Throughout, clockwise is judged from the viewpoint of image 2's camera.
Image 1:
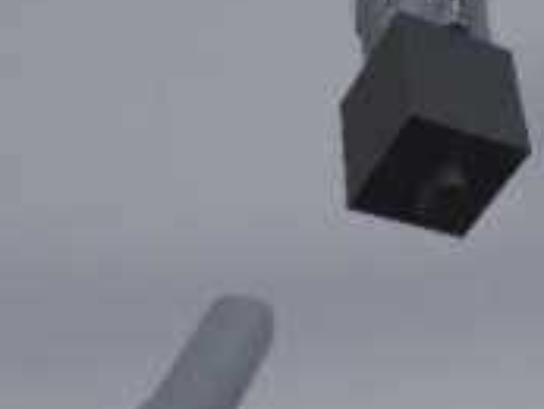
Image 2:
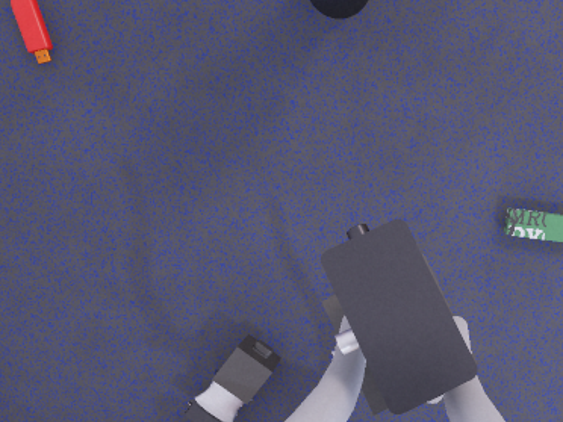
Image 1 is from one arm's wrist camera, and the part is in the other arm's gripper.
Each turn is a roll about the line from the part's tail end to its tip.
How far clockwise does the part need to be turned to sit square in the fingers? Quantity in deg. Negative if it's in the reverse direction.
+28
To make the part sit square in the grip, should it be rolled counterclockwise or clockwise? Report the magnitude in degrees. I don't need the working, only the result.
clockwise, 28°
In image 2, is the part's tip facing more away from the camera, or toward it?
away
